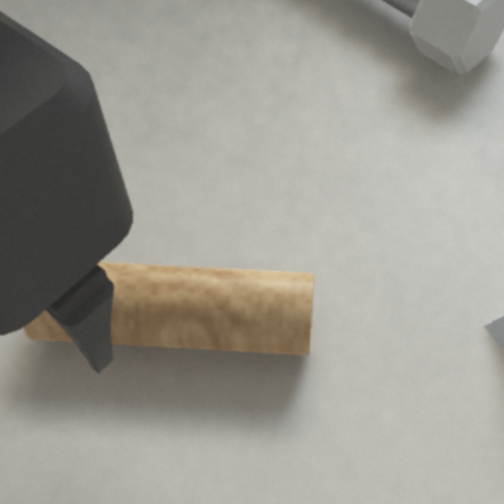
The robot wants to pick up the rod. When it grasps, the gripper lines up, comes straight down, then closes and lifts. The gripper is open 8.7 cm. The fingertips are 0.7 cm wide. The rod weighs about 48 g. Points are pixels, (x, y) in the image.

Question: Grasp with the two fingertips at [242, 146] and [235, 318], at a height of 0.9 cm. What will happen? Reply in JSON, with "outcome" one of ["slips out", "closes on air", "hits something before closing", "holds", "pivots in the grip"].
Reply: {"outcome": "hits something before closing"}
